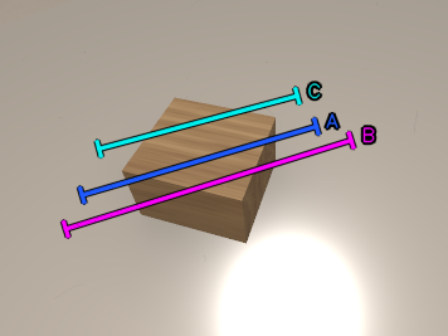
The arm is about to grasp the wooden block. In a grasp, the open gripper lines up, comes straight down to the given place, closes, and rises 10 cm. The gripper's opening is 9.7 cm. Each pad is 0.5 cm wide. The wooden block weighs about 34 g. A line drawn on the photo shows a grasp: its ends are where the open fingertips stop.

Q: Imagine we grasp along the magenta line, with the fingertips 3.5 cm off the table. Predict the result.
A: The fingers miss it, and close on air.
